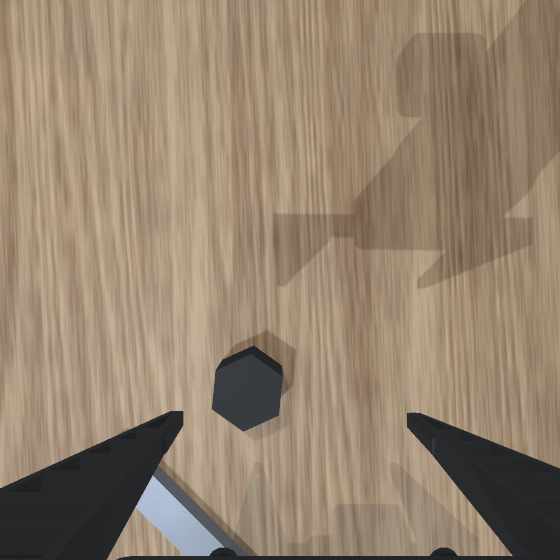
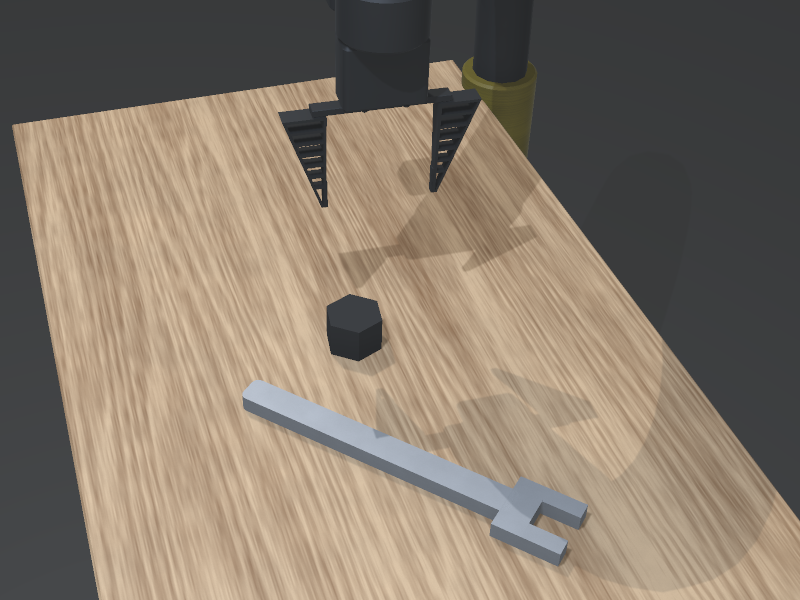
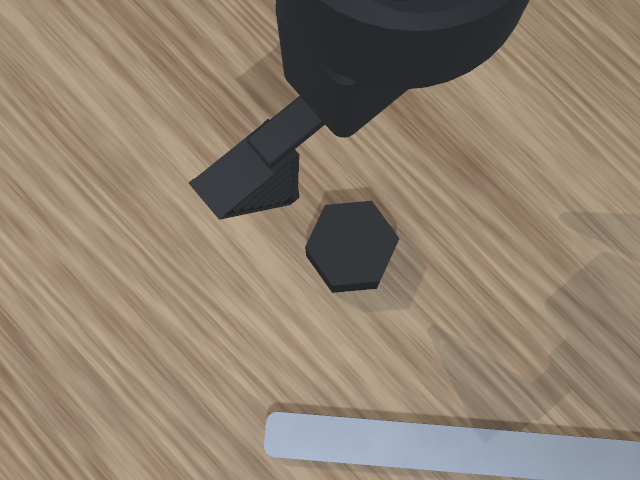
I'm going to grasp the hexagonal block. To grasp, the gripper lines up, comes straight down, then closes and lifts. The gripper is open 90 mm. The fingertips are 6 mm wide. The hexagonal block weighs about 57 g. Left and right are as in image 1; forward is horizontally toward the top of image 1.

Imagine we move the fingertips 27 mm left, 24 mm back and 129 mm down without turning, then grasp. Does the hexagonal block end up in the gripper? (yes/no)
yes

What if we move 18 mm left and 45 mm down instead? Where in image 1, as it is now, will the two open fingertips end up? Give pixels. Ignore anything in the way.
[167, 387] and [341, 388]

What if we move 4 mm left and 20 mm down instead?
[184, 402] and [381, 403]

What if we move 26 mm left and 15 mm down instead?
[131, 406] and [335, 407]

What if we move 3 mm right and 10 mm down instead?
[195, 409] and [405, 411]
